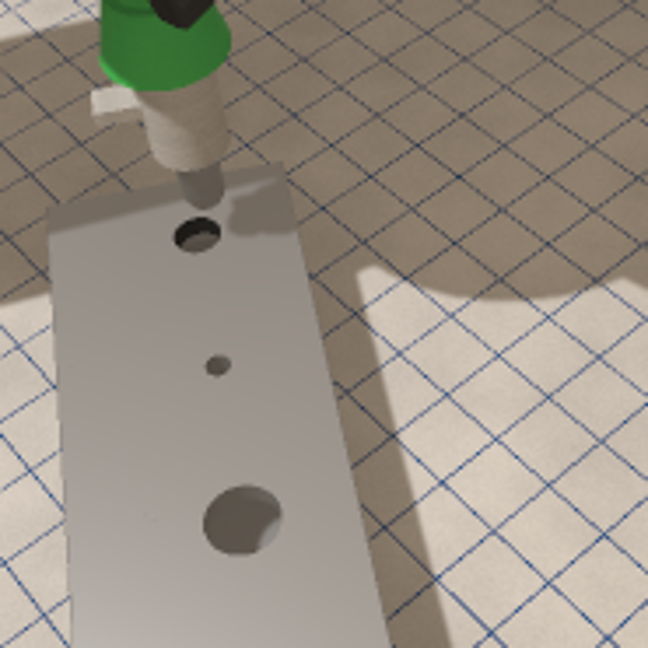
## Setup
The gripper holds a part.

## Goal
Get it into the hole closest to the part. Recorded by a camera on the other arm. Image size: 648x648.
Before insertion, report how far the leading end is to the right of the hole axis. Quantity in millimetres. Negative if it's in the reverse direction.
+4

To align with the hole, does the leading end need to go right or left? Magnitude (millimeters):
4 mm left

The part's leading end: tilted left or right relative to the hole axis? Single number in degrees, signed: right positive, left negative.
0
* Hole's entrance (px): (197, 235)
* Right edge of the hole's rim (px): (220, 229)
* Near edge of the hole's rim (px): (202, 252)
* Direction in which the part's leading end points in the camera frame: [0.06, 0.58, 0.81]
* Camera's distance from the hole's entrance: 27.0 cm
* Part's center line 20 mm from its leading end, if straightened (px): (186, 125)
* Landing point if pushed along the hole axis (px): (215, 234)
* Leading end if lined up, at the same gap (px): (187, 198)
